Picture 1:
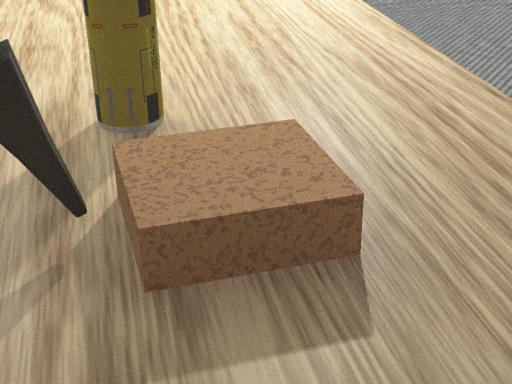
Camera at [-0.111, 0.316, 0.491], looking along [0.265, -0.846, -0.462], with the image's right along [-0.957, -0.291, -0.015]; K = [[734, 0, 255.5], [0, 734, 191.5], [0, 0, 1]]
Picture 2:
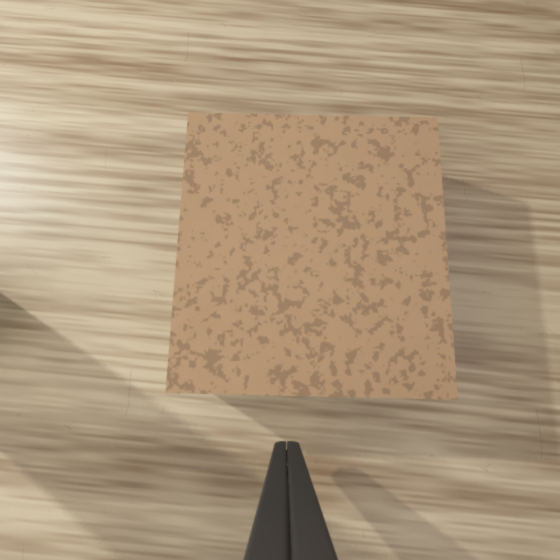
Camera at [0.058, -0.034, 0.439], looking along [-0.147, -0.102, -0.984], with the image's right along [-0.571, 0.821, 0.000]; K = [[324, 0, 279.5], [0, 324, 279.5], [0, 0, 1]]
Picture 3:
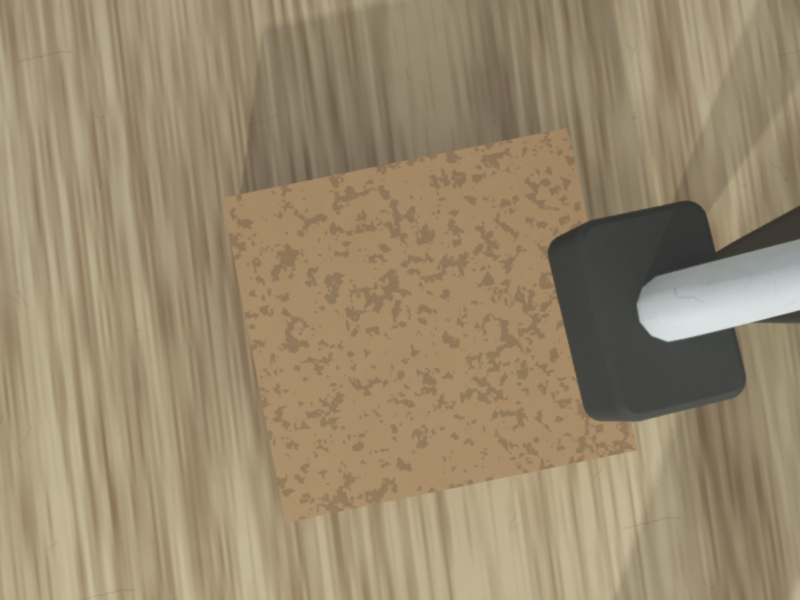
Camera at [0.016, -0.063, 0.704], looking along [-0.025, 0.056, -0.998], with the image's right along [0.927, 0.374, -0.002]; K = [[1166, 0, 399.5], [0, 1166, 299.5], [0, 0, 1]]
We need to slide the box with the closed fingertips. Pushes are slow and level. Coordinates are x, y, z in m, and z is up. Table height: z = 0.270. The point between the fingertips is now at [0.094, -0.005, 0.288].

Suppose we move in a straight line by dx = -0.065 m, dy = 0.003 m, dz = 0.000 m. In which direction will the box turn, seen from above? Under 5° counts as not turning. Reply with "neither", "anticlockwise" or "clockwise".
anticlockwise
